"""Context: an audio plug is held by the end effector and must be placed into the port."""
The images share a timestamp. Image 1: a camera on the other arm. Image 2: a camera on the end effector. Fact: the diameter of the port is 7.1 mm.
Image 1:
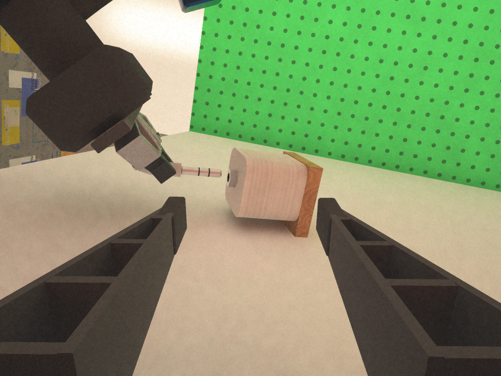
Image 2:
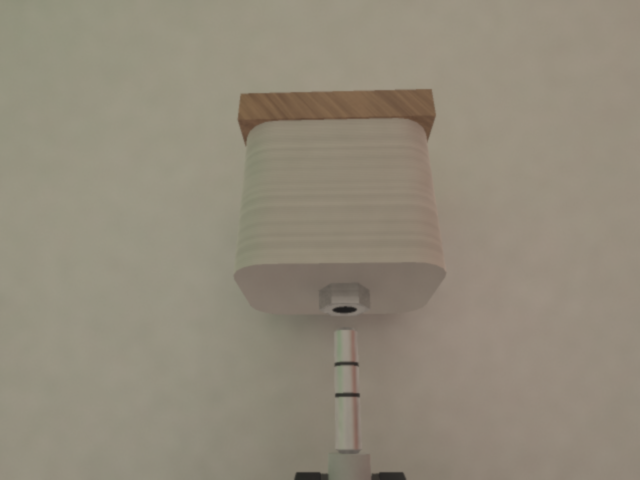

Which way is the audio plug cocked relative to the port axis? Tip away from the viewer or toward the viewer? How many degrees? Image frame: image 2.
1 deg toward
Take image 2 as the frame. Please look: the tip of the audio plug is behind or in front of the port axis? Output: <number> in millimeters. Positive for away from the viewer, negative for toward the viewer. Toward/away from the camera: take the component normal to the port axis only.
-2
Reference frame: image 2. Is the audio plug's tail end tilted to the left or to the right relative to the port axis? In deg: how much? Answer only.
0 deg
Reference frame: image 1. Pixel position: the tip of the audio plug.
(221, 173)
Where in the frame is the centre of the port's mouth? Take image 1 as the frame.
(228, 177)
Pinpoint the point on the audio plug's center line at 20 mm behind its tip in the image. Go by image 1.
(194, 171)
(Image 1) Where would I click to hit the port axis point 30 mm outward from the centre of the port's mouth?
(188, 173)
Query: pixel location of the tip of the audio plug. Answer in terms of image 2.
(345, 328)
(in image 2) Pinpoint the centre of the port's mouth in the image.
(344, 309)
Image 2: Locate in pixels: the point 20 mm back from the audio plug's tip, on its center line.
(347, 408)
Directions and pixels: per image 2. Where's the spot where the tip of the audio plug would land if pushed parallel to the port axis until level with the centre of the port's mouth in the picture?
(344, 307)
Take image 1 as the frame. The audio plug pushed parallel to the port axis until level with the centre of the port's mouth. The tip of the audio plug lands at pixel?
(228, 174)
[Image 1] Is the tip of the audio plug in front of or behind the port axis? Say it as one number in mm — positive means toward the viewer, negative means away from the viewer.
1
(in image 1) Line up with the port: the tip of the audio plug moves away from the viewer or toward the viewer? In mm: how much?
1 mm away
